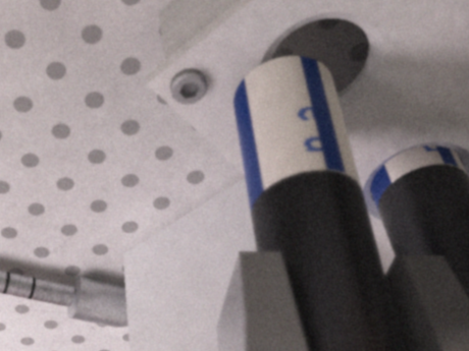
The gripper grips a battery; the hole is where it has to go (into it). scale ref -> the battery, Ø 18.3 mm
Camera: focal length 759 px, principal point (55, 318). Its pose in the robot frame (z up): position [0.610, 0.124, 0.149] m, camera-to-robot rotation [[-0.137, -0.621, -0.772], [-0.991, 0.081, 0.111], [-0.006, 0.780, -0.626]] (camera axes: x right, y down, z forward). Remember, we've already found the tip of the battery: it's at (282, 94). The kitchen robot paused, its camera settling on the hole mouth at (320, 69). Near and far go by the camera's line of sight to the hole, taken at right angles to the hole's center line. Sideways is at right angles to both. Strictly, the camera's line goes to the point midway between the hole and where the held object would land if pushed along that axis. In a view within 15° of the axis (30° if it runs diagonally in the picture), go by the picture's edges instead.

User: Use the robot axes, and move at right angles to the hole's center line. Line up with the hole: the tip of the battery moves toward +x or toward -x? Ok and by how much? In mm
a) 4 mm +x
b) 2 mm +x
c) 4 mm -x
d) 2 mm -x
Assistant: a
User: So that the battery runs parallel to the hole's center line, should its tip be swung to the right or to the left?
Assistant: left
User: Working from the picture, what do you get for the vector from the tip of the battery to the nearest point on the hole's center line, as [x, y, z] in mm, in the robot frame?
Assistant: [3.8, -6.7, 0.0]
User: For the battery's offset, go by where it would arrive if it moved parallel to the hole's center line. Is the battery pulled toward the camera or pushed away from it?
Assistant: pushed
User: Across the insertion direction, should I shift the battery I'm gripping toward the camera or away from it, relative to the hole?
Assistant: I should shift it toward the camera.
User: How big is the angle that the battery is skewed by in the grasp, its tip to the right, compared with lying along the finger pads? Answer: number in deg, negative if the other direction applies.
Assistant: 0
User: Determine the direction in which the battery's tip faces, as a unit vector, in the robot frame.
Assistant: [0.11, -0.02, -0.99]
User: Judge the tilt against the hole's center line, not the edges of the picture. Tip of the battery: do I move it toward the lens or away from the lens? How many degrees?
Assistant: Away from the lens, 6°
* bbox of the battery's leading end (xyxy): [233, 54, 332, 129]
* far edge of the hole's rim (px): (331, 106)
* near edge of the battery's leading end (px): (269, 59)
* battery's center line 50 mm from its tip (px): (329, 316)
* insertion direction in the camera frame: [0.01, -0.78, 0.63]
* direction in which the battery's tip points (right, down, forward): [0.01, -0.85, 0.53]
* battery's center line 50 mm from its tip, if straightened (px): (343, 293)
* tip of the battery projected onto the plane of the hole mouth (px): (281, 90)
